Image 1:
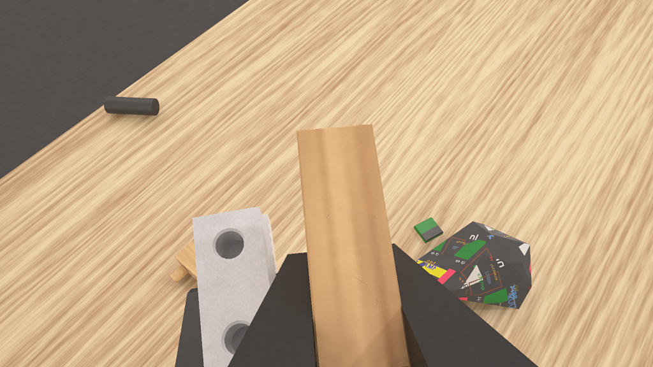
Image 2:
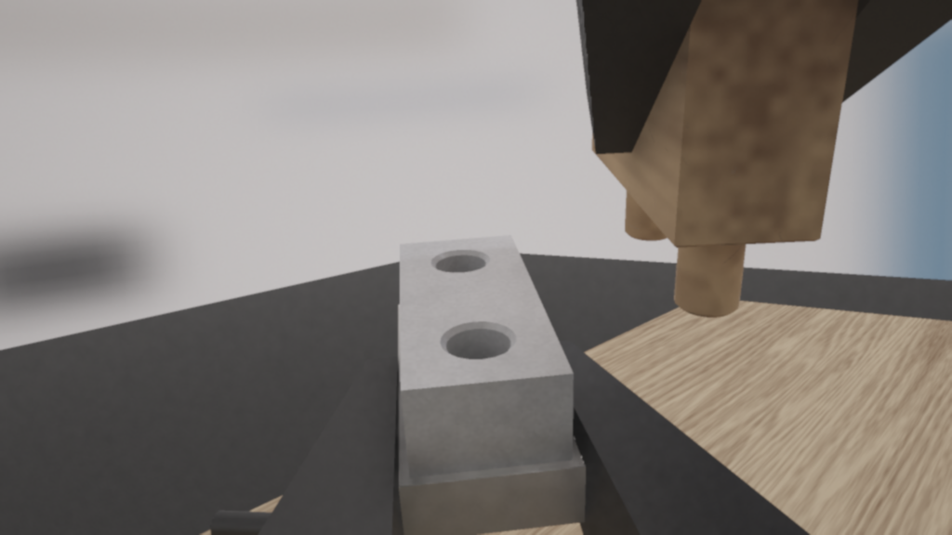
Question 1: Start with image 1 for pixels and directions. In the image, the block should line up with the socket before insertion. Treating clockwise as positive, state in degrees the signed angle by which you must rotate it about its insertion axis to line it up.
-5°
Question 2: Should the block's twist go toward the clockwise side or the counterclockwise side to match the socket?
counterclockwise
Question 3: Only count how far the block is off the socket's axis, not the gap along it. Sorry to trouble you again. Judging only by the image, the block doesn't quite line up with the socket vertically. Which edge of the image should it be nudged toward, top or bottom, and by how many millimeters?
Bottom, 1.6 mm
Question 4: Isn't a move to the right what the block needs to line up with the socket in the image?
No
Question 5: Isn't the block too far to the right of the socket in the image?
Yes
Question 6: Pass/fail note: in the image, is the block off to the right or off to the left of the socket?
Off to the right
